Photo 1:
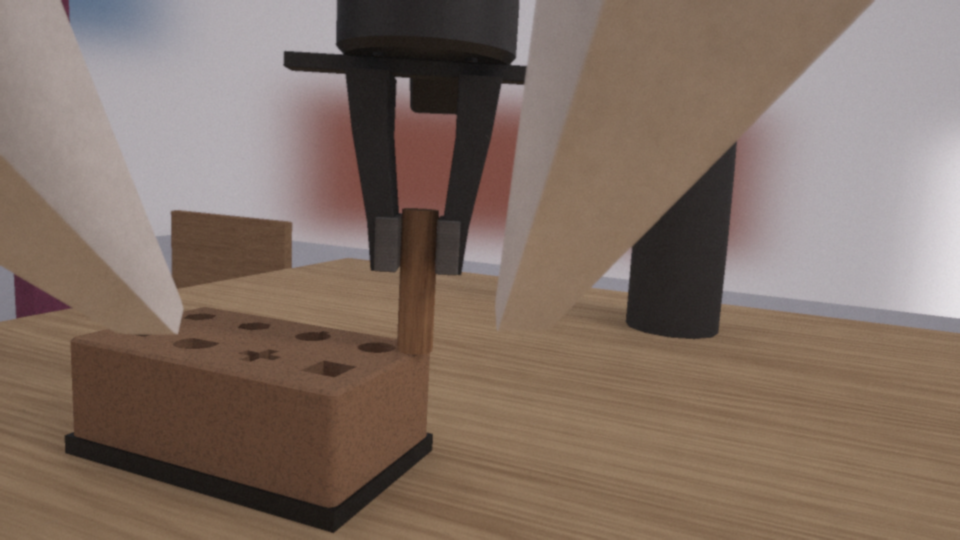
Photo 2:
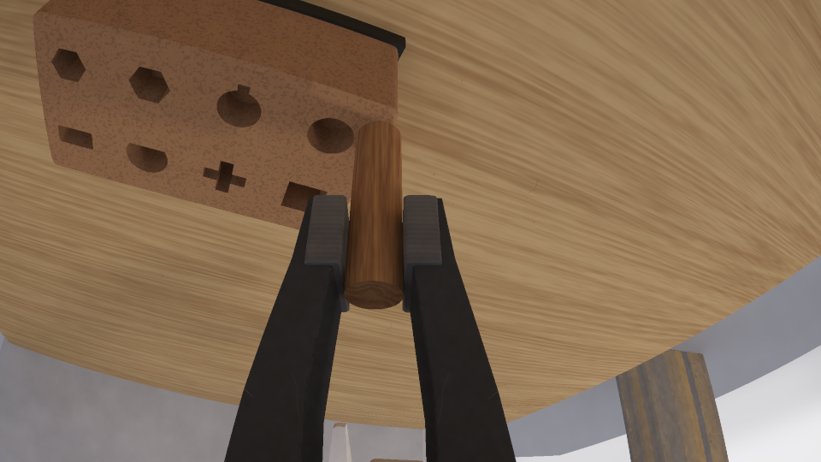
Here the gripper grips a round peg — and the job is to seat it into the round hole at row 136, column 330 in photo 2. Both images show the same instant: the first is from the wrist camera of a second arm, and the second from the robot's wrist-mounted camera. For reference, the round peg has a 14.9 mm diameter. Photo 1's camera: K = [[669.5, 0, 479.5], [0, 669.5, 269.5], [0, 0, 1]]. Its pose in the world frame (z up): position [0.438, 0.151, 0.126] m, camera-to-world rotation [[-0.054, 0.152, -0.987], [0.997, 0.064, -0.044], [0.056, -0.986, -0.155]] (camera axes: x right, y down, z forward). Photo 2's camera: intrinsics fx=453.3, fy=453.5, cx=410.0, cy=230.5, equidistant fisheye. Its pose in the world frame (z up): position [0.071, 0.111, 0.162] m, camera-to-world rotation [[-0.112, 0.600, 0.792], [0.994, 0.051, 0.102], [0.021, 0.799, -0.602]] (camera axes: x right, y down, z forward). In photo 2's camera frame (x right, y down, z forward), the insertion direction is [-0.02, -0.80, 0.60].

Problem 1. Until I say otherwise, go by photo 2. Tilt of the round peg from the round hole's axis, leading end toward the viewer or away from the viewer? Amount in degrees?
0°
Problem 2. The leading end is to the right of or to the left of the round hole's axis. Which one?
right
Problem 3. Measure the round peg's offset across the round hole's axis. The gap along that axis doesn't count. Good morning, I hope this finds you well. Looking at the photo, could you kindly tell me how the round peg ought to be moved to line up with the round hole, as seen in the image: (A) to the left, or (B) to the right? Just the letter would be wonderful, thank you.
A
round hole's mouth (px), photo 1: (376, 347)
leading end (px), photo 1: (414, 349)
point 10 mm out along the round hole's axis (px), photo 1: (377, 324)
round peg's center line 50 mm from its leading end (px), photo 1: (419, 229)
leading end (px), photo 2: (379, 138)
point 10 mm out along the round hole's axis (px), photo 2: (327, 157)
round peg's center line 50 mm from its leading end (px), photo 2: (374, 268)
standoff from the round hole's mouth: 0.1 mm
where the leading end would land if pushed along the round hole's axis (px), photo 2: (379, 138)
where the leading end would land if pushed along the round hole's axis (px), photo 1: (414, 349)
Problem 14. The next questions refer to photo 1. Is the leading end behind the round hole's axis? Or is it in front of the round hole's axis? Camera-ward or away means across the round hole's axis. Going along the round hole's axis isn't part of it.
in front
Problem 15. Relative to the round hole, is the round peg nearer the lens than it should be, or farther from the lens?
Nearer
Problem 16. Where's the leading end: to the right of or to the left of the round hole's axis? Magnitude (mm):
right, 15.9 mm
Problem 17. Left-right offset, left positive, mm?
-15.9 mm
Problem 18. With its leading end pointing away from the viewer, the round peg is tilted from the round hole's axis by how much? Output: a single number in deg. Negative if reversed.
0
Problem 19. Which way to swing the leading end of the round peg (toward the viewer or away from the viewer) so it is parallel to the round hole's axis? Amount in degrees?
0°
